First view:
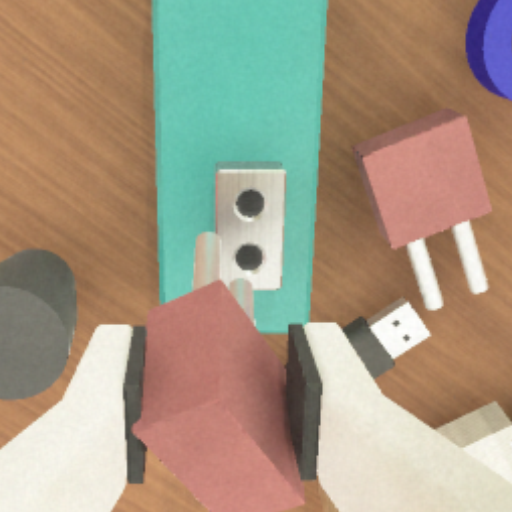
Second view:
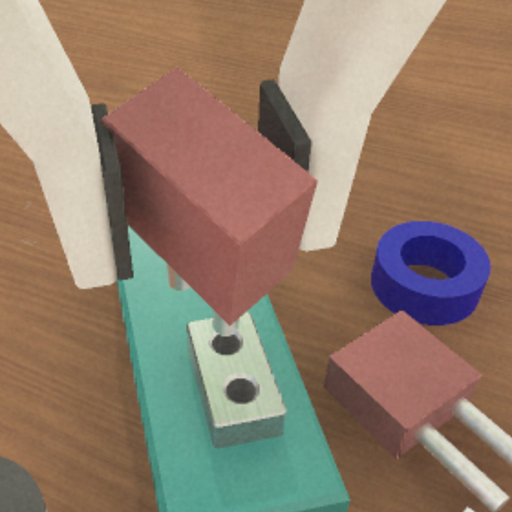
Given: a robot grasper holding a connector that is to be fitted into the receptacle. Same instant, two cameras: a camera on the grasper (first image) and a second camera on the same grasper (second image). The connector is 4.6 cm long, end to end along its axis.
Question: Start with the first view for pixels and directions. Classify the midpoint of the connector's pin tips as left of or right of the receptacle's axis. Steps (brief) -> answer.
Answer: Tip at (225, 265), receptacle at (250, 232)
Gap along the axis ≈ 20.9 mm
Pushed straight in, it lands at (221, 231)
Its miss has a component of 28.3 px left
Scale that way ≈ 4.75 px/mm
Offset = 28.3 / 4.75 = 6.0 mm
Final answer: left
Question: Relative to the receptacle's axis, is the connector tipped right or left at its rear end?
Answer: left
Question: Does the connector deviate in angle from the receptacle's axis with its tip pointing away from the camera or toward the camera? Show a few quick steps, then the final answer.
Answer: Tip at (225, 265)
30 mm back along its center line: (223, 384)
If it were straight, that would be at (232, 335)
The difference has a component of 51.0 px away from the camera
At about 5.96 px/mm, that's 51.0 / 5.96 = 8.6 mm
Its rear end leans asin(8.6 / 30) = 17° that way, so its tip points toward the camera
Final answer: toward
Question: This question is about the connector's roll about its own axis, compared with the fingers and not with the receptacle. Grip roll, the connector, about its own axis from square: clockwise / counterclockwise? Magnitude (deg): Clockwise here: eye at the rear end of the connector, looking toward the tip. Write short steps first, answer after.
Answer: Across its tip, its midline runs from (214, 270) to (235, 261)
Square in the fingers, that would run from (212, 265) to (237, 266)
So it's rolled about 31° counterclockwise
Final answer: 31° counterclockwise
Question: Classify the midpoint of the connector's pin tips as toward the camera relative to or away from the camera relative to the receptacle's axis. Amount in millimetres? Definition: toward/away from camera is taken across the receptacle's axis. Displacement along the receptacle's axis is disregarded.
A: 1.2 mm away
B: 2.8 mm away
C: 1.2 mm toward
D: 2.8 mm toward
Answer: C
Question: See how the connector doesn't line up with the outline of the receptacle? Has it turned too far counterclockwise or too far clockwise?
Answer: counterclockwise
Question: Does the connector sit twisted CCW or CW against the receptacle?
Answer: It sits twisted 30° CCW.
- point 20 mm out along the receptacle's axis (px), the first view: (257, 264)
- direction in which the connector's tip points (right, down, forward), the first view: [0.02, -0.63, 0.77]
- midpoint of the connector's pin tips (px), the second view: (202, 301)
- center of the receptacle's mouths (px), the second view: (233, 364)
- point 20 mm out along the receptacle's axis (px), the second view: (234, 299)
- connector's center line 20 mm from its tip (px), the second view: (203, 249)
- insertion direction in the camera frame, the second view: [0.05, 0.73, 0.69]
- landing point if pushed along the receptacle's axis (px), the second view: (204, 369)
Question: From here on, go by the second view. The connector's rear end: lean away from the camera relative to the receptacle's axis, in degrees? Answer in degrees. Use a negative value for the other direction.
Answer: -17
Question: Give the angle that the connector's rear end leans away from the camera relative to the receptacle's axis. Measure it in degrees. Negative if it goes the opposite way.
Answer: -17
